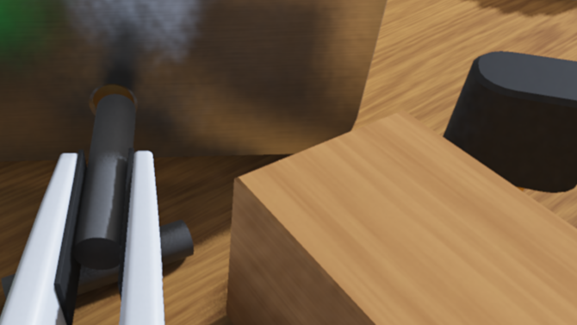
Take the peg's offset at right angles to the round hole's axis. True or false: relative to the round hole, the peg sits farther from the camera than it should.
False
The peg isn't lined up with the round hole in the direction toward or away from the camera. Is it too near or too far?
Too near
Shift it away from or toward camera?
Away
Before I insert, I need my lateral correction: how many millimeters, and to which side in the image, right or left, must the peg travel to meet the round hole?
1.1 mm, left
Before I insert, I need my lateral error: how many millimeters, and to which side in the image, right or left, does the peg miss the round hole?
1.1 mm, right
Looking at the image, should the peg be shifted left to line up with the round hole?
Yes
